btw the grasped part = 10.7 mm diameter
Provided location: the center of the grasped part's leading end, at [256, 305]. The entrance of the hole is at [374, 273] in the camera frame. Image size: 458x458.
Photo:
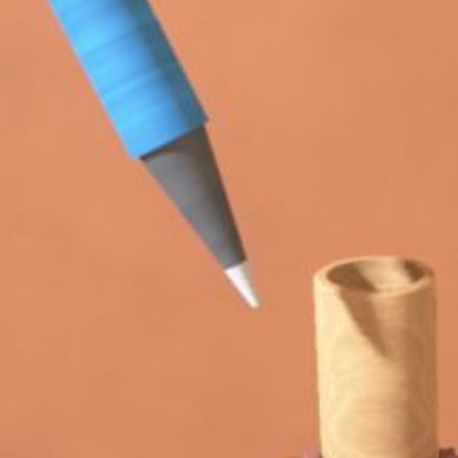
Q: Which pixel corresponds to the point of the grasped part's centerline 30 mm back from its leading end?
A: [147, 93]

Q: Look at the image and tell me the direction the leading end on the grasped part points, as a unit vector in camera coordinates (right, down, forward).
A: [0.44, 0.89, 0.16]

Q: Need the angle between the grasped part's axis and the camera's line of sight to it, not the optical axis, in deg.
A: 80 degrees

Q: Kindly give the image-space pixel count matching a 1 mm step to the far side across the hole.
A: 2.2

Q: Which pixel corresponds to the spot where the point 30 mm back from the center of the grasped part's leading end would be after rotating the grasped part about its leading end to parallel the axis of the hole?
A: [242, 71]

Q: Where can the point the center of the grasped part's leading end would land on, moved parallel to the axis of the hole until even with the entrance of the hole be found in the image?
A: [257, 323]

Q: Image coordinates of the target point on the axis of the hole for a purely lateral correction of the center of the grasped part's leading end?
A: [374, 257]

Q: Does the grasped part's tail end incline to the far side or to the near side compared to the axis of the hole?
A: far side

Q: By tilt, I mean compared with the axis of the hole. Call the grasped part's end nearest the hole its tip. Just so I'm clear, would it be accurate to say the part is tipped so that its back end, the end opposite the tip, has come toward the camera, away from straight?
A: No

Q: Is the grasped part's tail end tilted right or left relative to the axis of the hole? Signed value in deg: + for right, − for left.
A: -24

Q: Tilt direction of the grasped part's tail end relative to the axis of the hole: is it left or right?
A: left

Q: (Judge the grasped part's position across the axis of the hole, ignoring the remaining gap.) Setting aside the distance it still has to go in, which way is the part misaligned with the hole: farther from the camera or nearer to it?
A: Nearer
